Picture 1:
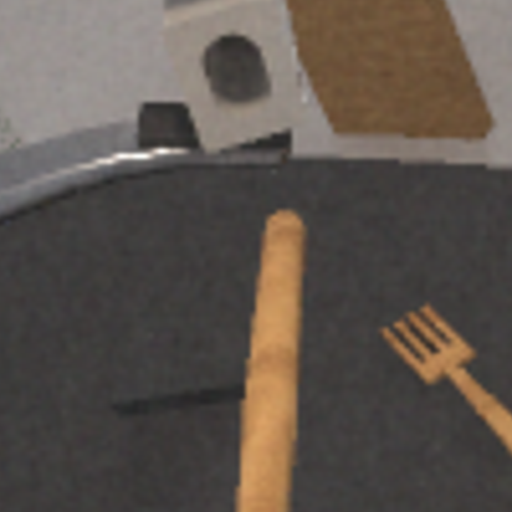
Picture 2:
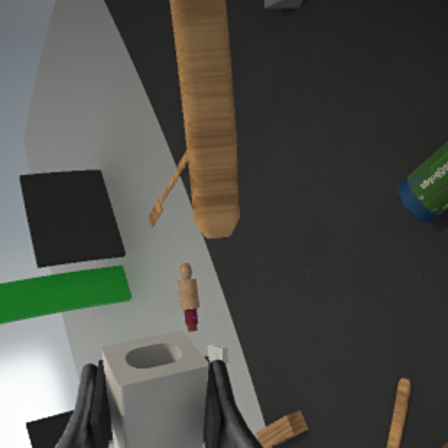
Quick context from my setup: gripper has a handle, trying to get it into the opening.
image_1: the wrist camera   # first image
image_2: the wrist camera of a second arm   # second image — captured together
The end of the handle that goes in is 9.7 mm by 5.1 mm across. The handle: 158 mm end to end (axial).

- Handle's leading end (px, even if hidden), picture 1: [285, 236]
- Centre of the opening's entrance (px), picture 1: [237, 75]
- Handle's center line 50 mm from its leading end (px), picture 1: [273, 381]
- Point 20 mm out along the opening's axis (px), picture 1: [241, 121]
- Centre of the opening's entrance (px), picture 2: [153, 355]
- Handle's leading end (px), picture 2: [218, 234]
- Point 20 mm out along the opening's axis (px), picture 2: [151, 276]
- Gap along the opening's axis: 27.1 mm
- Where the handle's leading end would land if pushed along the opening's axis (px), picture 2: [212, 340]
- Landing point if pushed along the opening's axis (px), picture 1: [275, 164]
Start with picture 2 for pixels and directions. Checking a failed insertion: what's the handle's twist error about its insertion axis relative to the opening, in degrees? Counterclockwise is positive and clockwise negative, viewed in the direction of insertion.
-17°
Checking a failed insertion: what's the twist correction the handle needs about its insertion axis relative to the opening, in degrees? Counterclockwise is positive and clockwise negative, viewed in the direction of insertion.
17°
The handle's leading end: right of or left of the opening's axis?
Right
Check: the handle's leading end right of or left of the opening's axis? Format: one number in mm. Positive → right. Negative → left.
13.9
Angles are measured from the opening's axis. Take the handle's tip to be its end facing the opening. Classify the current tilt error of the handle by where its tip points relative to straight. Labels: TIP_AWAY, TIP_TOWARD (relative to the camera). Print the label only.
TIP_AWAY
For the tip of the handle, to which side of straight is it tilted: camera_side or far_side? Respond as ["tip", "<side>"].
["tip", "far_side"]
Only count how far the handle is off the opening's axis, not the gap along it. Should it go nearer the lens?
Yes
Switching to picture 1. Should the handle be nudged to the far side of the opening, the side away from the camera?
No
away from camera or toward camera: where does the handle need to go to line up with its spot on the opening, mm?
toward camera, 15.1 mm
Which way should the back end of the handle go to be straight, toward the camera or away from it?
Away from the camera, by 7°.
